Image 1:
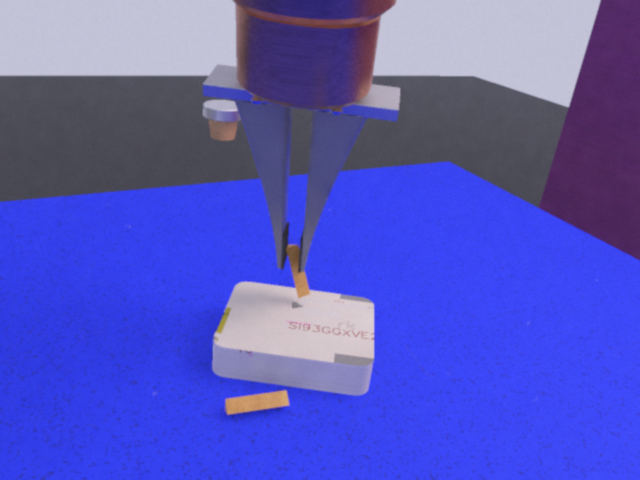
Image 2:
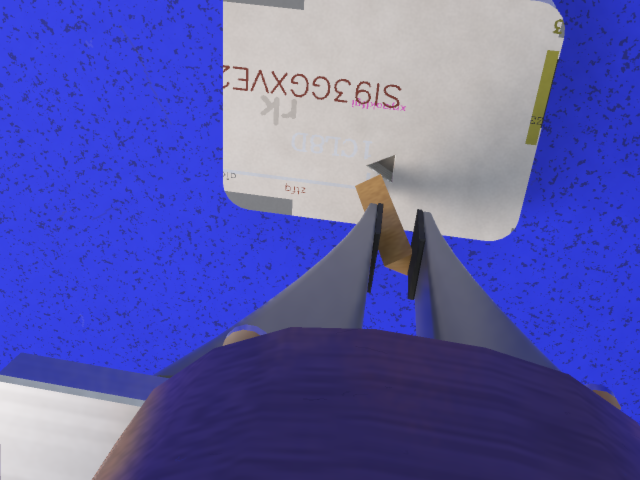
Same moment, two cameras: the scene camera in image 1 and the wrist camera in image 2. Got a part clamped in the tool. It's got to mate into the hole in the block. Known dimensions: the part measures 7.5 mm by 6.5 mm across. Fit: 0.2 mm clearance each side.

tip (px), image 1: [303, 295]
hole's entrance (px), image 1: [296, 305]
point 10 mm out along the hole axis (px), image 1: [297, 290]
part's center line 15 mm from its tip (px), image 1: [296, 270]
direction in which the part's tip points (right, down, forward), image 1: [0.22, 0.95, 0.22]
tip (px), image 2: [370, 185]
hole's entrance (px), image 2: [384, 167]
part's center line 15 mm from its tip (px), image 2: [385, 223]
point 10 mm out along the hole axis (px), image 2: [382, 184]
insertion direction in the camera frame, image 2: [0.14, -0.51, 0.85]
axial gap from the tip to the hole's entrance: 5.1 mm
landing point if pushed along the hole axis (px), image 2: [372, 176]
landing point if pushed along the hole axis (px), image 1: [302, 303]
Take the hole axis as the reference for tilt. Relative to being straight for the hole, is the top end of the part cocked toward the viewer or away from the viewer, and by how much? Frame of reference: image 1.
Away from the viewer, 13.6°
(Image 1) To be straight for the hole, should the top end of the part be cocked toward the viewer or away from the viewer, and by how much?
Toward the viewer, 13.6°
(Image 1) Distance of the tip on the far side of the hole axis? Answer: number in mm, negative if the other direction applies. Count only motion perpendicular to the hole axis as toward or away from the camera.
+3.0
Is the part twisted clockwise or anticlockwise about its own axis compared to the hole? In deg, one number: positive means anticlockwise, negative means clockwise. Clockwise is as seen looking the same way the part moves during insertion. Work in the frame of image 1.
-2.0
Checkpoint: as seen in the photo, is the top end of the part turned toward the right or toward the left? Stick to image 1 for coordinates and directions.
left
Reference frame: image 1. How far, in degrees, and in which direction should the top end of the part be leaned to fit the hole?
19.2° to the right
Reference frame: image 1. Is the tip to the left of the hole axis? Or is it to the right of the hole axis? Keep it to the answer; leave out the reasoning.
right
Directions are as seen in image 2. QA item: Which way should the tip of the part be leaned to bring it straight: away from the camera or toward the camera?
The tip should be leaned 11.8° away from the camera.
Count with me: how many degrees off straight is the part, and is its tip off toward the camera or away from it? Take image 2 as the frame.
11.8 degrees, toward the camera.
